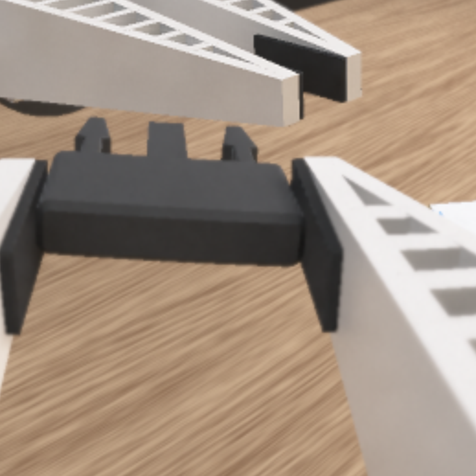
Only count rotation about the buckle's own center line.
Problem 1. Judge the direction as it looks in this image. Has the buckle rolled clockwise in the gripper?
Yes
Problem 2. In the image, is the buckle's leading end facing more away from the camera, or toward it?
Away
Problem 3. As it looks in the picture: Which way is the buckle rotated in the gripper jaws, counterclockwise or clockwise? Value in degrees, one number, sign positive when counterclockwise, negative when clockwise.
-4
